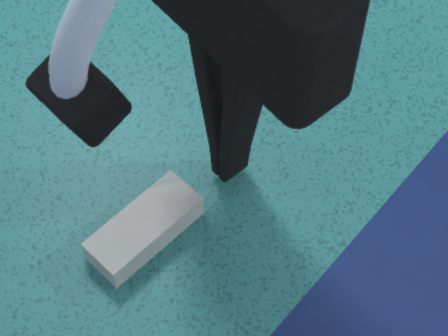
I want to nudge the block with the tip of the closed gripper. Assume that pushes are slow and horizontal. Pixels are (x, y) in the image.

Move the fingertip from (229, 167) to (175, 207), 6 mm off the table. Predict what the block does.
It slides along with almost no turn.
